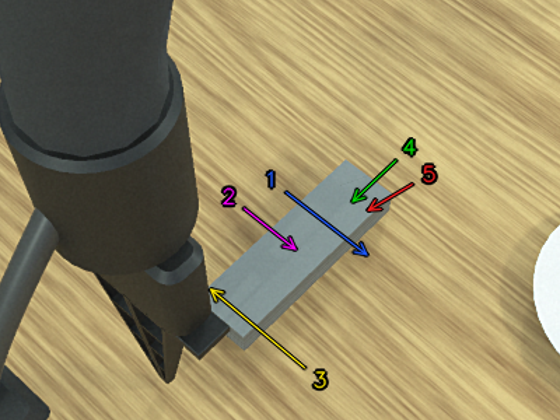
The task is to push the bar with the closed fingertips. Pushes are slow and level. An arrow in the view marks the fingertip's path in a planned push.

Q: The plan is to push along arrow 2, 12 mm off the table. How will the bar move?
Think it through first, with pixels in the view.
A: The push goes from (244, 208) to (295, 248).
In the view, it goes mostly right.
The center of mass is at (296, 252).
The push's line passes through the center of mass.
Pushing right, through the center of mass, slides it with almost no turn.
Answer: It slides along with almost no turn.
